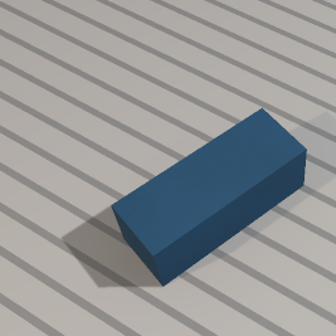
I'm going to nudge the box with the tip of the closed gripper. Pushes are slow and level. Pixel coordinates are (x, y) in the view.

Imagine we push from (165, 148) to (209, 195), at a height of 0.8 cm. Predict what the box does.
It slides along with almost no turn.
